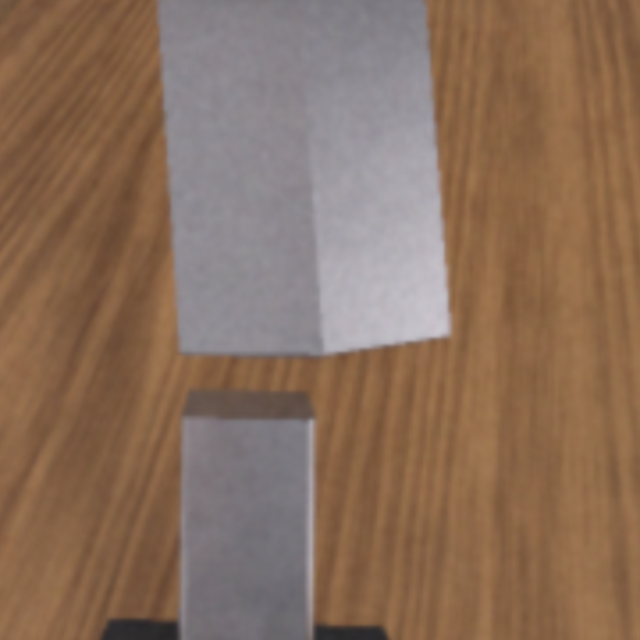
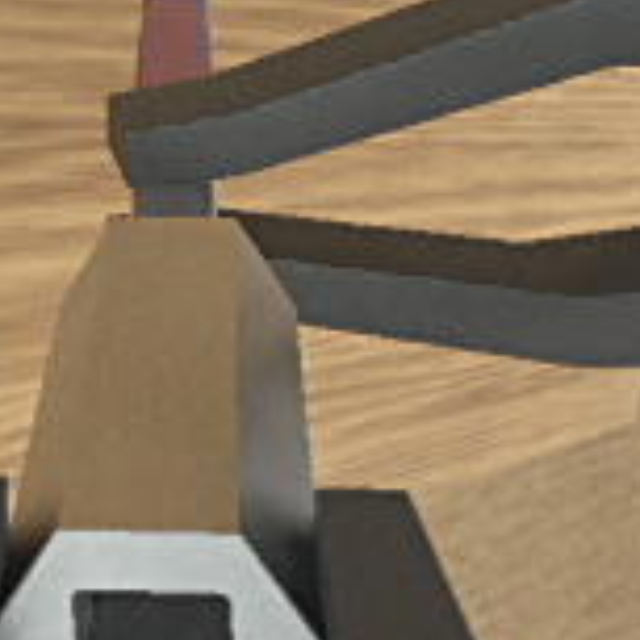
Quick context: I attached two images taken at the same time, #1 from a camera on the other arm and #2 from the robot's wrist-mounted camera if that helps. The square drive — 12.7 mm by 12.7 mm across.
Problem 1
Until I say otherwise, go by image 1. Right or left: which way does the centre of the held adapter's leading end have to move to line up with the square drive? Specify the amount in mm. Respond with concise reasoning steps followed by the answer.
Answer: Leading end at (307, 337), square drive at (248, 403)
Gap along the axis ≈ 6.8 mm
Pushed straight on, it lands at (307, 406)
Its miss has a component of 58.9 px right
Scale that way ≈ 10.07 px/mm
Offset = 58.9 / 10.07 = 5.8 mm
Answer: Left, 5.8 mm

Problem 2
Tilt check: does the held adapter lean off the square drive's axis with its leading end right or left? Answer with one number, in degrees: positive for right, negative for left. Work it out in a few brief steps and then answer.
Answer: Leading end at (307, 337)
30 mm back along its center line: (287, 38)
If it were straight, that would be at (311, 35)
The difference has a component of 24.0 px left
At about 10.05 px/mm, that's 24.0 / 10.05 = 2.4 mm
Its back end leans asin(2.4 / 30) = 5° that way, so its leading end points right
Answer: 5

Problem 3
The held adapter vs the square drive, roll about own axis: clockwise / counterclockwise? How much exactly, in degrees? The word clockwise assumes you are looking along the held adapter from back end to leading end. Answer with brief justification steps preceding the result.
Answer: Across its leading end, its midline runs from (182, 346) to (433, 329)
Matched to the square drive, that would run from (182, 345) to (434, 330)
So it's rolled about 2° counterclockwise
Answer: Counterclockwise, 2°

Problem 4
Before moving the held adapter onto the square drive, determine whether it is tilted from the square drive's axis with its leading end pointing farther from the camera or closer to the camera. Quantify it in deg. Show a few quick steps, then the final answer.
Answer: If it were straight, the held adapter would be seen about 81° from end-on
It's seen about 83° from end-on
Its back end leans 83 - 81 = 2° farther from the camera, so its leading end points closer to the camera
Answer: Closer, 2°
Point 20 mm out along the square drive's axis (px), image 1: (250, 203)
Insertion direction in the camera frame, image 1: [-0.01, 1.00, 0.00]
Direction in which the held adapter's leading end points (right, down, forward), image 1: [0.06, 1.00, -0.04]
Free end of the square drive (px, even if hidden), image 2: (171, 317)
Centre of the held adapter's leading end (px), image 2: (176, 305)
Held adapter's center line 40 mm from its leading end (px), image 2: (159, 572)
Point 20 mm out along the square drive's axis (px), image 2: (170, 413)
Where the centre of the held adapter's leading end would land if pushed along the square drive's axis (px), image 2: (176, 277)
